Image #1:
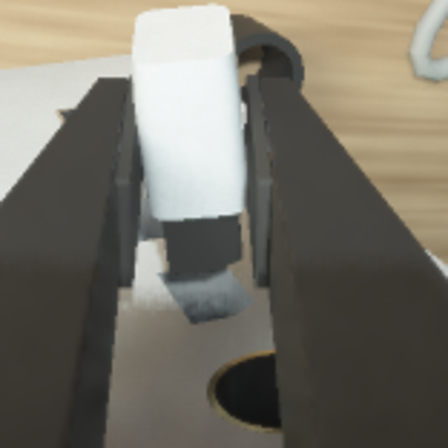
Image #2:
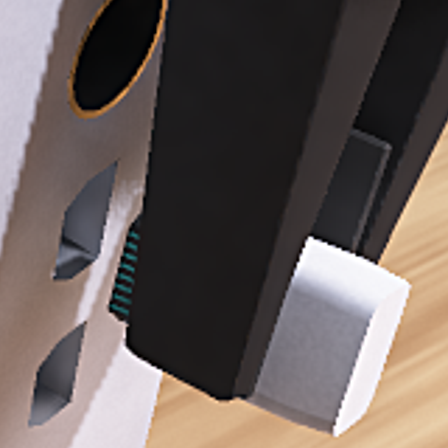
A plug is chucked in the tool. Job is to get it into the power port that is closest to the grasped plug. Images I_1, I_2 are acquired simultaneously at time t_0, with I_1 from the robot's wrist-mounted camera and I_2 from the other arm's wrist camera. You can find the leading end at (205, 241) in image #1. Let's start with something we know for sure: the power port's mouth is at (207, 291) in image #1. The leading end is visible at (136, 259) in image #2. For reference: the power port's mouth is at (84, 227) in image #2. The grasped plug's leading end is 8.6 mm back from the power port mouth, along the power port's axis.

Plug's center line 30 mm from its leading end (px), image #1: (185, 57)
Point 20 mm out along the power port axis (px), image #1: (202, 171)
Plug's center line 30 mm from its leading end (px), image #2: (344, 348)
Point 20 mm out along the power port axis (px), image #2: (206, 303)
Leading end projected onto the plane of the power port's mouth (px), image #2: (84, 227)
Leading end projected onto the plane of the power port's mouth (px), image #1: (207, 291)

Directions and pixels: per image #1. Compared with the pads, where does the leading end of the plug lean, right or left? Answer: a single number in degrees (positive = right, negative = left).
6

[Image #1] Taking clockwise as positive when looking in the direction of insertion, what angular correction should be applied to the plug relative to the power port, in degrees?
-19°

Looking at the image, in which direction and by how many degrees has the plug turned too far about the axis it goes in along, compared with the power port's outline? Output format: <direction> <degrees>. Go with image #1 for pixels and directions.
clockwise 19

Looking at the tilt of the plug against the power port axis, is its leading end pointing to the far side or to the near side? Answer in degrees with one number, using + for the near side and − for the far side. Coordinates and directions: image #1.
-7

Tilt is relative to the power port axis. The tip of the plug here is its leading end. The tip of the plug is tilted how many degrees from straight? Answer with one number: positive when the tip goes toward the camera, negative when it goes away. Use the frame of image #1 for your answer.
-7°

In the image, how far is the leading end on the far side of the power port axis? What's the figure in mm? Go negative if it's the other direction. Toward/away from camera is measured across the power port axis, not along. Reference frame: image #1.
0.0
